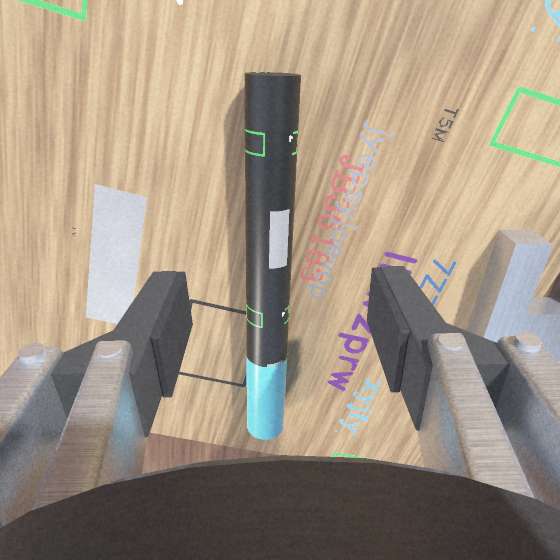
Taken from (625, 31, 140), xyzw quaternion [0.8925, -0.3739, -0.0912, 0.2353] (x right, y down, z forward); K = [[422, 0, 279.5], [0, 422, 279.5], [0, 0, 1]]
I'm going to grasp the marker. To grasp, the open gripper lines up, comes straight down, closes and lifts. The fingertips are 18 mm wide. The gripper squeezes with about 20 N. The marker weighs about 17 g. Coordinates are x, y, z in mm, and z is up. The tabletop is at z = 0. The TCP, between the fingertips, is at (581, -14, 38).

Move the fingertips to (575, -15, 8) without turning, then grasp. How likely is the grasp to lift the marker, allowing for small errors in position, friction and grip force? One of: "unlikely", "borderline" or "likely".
borderline

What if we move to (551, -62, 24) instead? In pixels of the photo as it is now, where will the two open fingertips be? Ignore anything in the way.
(246, 404) and (381, 401)

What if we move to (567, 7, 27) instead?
(110, 266) and (280, 262)
